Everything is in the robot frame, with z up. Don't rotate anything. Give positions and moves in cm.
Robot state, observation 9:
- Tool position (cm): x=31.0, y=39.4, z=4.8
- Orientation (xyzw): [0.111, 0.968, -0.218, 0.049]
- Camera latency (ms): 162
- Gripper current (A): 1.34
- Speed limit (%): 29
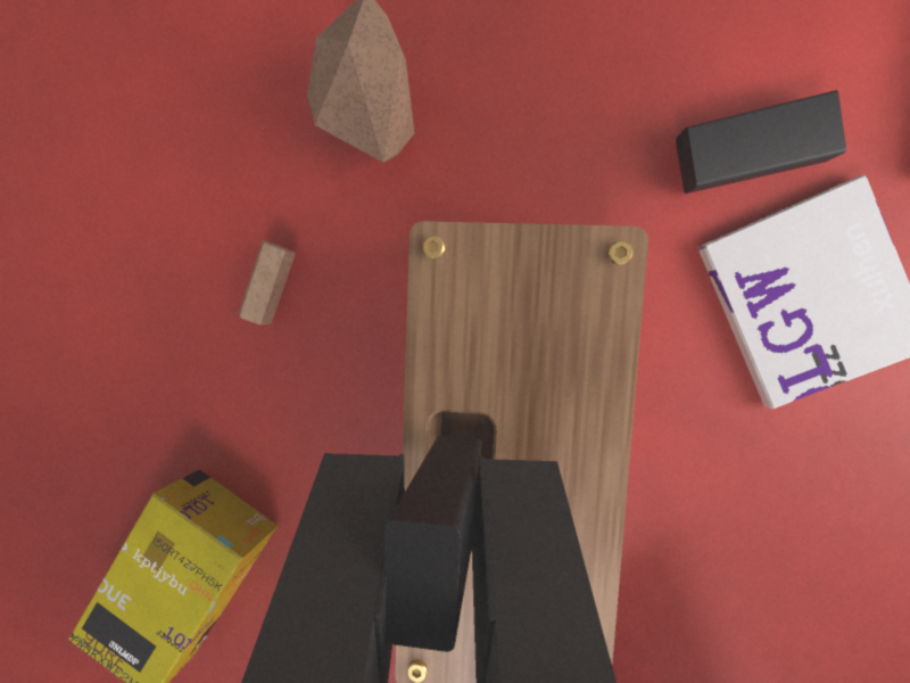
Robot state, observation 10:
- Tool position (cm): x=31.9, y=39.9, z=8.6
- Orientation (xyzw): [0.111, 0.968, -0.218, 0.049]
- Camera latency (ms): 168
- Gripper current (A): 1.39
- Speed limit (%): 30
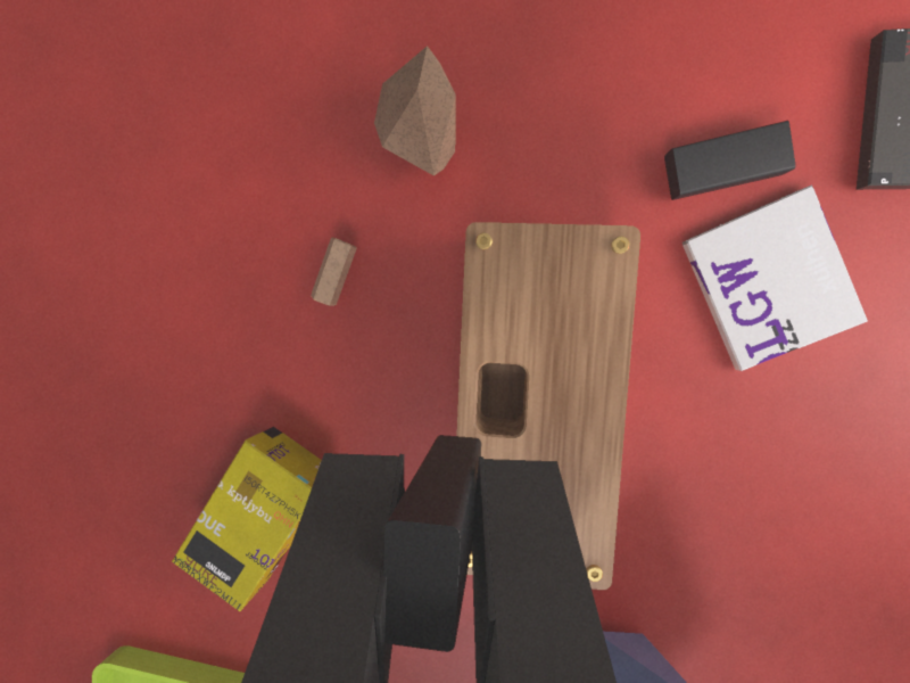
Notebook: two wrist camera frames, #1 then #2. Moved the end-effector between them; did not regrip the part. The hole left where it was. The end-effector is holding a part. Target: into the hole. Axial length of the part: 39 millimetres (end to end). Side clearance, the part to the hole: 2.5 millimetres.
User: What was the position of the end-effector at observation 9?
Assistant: x=31.0, y=39.4, z=4.8
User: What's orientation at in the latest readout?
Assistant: [0.111, 0.968, -0.218, 0.049]
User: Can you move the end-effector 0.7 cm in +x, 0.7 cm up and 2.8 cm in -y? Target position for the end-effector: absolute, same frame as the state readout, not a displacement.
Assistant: x=32.6, y=37.1, z=9.3
